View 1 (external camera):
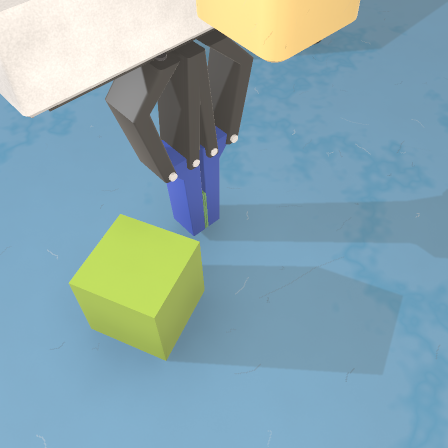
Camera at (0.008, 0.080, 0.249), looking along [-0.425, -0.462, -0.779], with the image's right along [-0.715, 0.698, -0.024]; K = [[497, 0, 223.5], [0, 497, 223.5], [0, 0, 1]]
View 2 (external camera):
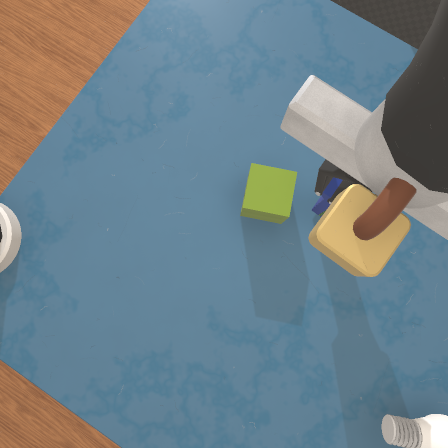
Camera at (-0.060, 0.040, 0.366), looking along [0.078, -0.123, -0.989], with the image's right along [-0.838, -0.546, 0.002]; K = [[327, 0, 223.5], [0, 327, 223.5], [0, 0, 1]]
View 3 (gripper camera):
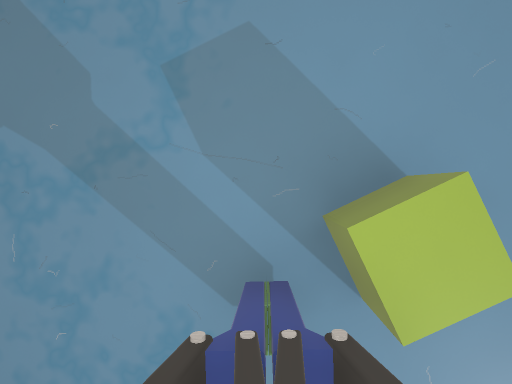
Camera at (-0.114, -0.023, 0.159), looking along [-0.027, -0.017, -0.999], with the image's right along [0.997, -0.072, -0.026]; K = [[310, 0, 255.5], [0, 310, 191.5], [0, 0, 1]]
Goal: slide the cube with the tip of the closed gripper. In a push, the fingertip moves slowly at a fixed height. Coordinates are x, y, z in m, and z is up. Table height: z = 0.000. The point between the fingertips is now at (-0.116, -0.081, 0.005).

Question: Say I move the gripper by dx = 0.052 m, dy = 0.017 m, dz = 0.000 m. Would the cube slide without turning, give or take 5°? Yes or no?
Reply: No
